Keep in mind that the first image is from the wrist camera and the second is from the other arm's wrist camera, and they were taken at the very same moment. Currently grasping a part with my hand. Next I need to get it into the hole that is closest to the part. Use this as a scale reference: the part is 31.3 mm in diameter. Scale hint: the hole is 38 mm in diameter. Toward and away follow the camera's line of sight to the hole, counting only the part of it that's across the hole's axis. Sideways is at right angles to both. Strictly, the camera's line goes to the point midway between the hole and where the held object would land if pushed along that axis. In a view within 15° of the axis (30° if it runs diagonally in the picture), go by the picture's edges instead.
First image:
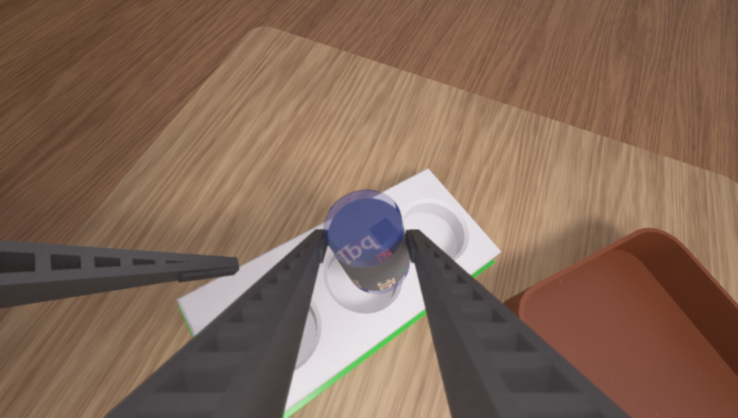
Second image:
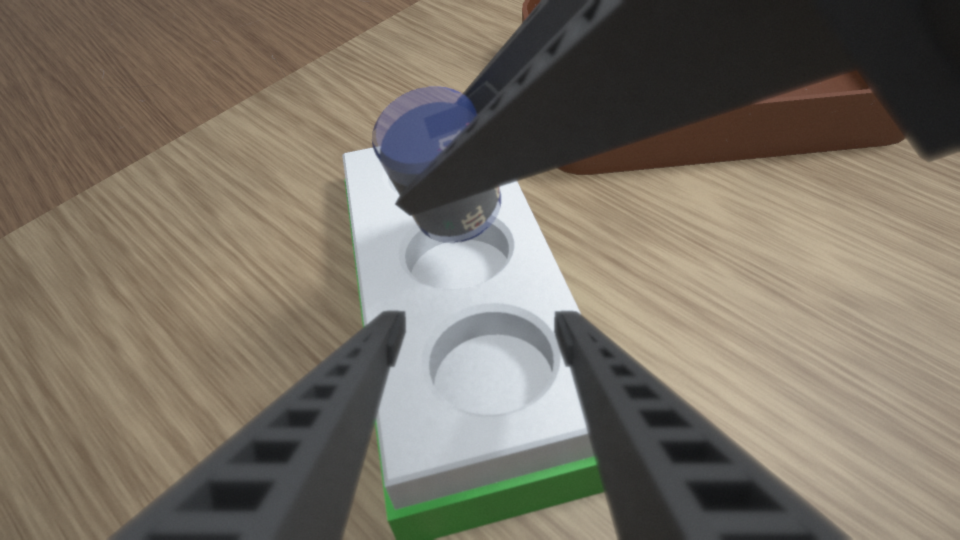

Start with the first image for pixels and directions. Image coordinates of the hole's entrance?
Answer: (364, 272)

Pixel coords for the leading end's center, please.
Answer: (378, 263)

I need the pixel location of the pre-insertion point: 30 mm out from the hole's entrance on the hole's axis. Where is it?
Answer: (374, 249)

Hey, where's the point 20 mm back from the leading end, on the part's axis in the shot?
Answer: (371, 246)

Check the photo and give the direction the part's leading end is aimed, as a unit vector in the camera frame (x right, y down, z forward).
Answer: [0.18, 0.52, 0.84]

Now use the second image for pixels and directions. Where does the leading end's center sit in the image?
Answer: (458, 206)

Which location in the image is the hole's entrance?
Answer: (456, 246)

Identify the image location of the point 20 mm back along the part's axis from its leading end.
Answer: (443, 173)

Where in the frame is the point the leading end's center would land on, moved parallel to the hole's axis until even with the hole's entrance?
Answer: (462, 238)

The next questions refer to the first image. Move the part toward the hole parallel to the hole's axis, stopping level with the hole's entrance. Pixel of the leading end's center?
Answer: (373, 274)

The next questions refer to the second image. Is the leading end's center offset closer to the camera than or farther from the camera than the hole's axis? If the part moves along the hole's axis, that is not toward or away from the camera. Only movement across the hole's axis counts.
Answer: farther

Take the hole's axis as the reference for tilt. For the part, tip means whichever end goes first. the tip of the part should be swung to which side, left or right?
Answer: left

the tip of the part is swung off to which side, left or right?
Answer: right

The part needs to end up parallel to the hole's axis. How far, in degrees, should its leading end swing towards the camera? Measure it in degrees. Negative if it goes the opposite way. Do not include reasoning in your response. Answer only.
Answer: 17

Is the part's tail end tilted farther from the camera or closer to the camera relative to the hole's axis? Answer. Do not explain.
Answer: closer

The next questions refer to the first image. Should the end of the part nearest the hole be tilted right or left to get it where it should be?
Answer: left

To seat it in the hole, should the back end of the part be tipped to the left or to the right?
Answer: right
